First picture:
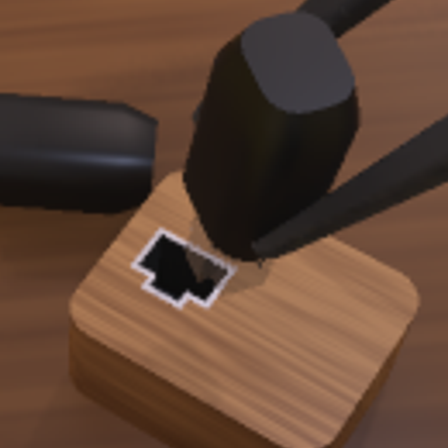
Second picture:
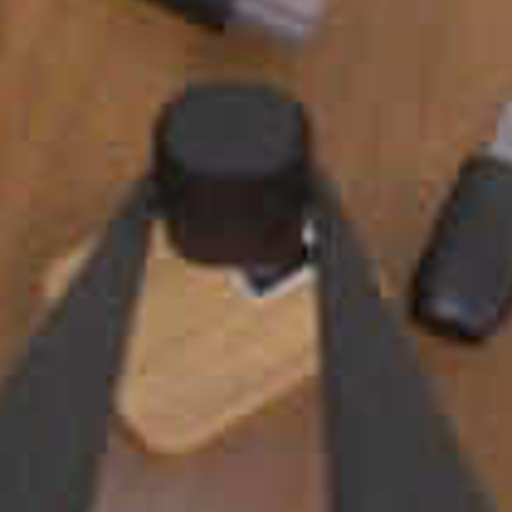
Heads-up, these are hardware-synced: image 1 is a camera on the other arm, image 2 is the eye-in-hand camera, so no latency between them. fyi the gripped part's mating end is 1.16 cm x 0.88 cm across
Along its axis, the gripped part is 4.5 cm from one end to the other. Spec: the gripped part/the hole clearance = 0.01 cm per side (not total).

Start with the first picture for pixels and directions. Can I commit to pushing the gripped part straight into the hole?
No. Swing the gripped part's back end 5° to the left and 3° away from the viewer, pivoting on its lower end. Twist it 36° anticlockwise, as seen from its back end. Shift the gripped part 6 mm to the left and 5 mm away from the viewer. Then slide it straight in.
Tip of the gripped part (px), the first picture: (226, 257)
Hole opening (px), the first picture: (183, 267)
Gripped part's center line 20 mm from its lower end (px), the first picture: (254, 180)
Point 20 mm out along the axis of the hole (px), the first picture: (194, 189)
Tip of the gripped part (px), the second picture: (236, 250)
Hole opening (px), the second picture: (278, 261)
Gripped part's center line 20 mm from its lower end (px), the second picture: (234, 204)
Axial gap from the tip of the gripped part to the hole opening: 12 mm
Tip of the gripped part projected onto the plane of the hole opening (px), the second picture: (230, 275)
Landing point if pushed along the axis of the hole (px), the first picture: (218, 300)
